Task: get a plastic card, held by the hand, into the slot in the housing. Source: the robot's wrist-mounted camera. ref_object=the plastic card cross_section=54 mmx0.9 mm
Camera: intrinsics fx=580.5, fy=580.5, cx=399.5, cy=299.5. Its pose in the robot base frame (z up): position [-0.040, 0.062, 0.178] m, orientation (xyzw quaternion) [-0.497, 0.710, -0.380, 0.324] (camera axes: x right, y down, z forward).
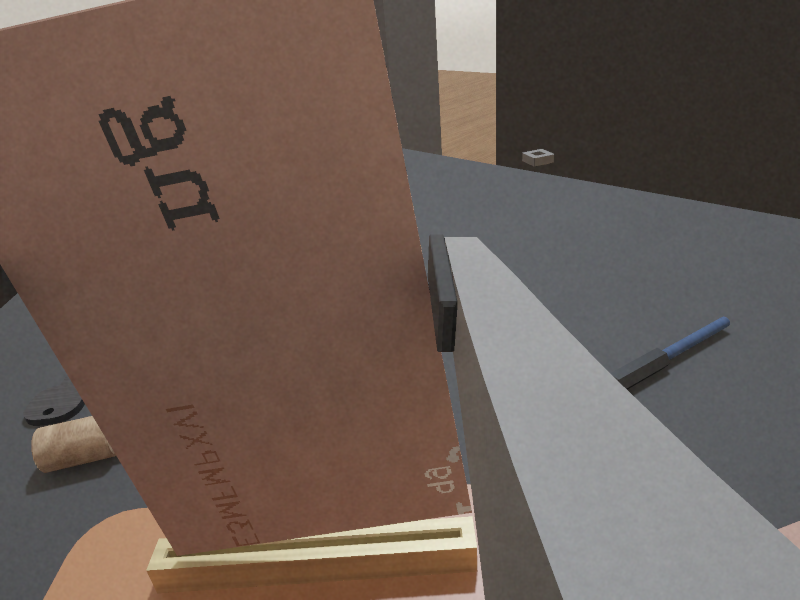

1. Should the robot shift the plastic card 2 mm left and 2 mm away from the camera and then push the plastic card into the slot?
Not yet. Tilt the plastic card's back end 6° right, pivoting on its tip. Then make that move, and slide it straight in.
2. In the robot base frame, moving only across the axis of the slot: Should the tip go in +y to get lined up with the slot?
yes
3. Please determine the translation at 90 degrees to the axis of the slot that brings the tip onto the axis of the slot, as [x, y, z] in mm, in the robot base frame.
[2.1, 2.1, 0.0]
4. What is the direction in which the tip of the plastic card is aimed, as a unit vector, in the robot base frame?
[-0.03, -0.11, -0.99]
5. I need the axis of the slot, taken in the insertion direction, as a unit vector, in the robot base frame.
[0.00, 0.00, -1.00]
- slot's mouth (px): (312, 542)
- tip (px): (322, 533)
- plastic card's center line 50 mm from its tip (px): (227, 295)
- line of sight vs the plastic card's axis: 42°
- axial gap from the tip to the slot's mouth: 4 mm
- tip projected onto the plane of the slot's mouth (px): (325, 548)
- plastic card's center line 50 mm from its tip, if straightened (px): (267, 289)
